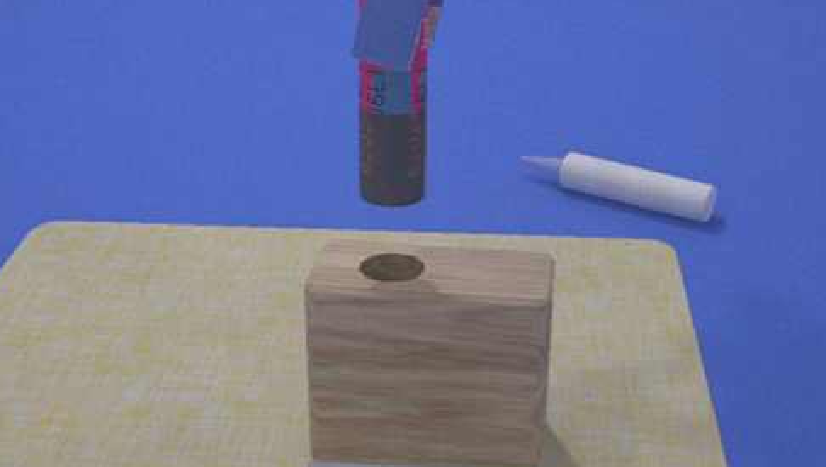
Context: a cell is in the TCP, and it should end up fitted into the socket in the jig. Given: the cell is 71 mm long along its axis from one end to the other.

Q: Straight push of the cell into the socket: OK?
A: Yes. It's lined up and straight, so push it straight in.
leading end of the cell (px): (392, 195)
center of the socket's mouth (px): (392, 267)
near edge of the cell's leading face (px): (392, 208)
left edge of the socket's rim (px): (358, 267)
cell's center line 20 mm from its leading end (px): (392, 136)
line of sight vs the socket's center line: 63.6 deg
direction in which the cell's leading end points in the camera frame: [-0.05, 0.92, 0.40]
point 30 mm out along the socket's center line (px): (391, 182)
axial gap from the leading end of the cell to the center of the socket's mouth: 25.6 mm
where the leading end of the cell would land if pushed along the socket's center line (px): (392, 267)
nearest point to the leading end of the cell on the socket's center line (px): (391, 195)
